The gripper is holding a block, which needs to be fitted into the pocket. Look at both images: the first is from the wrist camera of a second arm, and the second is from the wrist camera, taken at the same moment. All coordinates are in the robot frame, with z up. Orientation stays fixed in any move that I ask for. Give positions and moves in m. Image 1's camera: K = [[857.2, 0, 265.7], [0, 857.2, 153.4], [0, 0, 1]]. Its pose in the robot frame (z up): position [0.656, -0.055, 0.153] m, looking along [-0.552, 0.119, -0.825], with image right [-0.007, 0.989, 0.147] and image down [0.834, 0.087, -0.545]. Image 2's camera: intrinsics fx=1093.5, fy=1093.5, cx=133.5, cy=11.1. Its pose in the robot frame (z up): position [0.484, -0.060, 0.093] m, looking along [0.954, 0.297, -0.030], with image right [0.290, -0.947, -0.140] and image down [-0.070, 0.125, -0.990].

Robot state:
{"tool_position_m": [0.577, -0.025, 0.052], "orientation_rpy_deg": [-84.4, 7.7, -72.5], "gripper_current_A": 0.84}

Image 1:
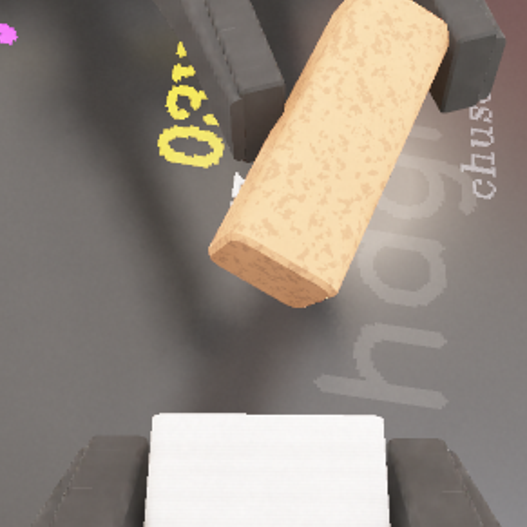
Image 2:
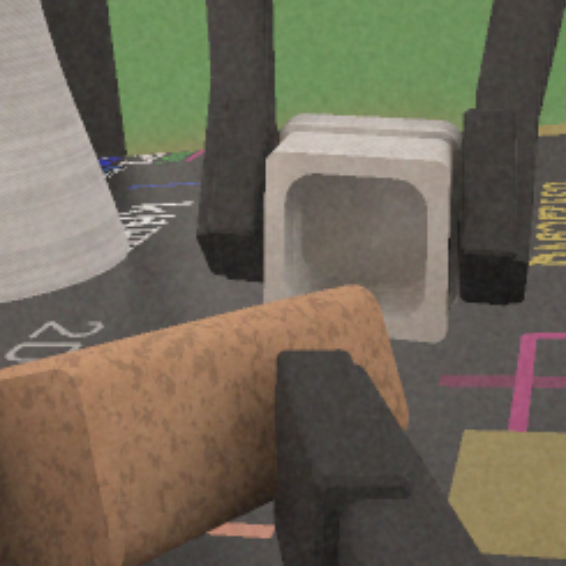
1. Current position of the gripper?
[0.577, -0.025, 0.052]
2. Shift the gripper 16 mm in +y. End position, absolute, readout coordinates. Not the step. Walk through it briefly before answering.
Now at [0.577, -0.025, 0.052]
Move by [0.000, 0.016, 0.000]
x: 0.577 + 0.000 = 0.577
y: -0.025 + 0.016 = -0.009
z: 0.052 + 0.000 = 0.052
Answer: [0.577, -0.009, 0.052]
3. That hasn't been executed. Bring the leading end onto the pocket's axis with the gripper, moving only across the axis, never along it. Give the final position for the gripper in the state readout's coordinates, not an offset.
[0.577, -0.026, 0.059]
